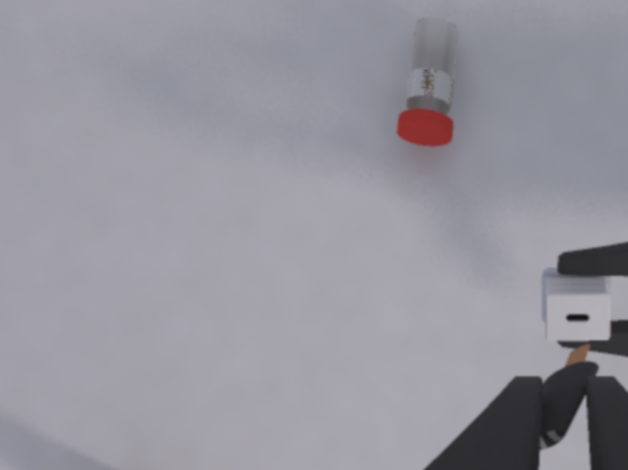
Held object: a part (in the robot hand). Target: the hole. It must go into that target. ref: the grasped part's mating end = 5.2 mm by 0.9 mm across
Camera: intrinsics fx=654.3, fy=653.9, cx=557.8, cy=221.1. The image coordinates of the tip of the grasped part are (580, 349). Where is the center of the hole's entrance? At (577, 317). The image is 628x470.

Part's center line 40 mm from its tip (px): (549, 435)
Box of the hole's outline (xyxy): [566, 314, 588, 320]
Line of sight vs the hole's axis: 18°
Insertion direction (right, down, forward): [0.01, -0.17, 0.99]
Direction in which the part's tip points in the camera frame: [0.16, -0.18, 0.97]
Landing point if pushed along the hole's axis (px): (577, 318)
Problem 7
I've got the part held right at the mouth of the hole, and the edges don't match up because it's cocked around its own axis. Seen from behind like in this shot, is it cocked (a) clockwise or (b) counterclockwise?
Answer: b
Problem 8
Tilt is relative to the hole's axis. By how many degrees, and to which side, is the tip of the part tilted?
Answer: 9° to the right
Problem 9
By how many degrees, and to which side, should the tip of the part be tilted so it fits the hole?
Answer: 9° to the left
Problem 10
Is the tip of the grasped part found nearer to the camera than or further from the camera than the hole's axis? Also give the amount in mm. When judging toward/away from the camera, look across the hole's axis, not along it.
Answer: Further, 0.1 mm
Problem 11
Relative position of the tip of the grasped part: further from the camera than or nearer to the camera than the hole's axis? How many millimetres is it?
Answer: Further, 0.1 mm
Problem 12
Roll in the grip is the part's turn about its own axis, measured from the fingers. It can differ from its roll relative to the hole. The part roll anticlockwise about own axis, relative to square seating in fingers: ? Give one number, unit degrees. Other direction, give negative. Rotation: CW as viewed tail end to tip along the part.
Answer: 29
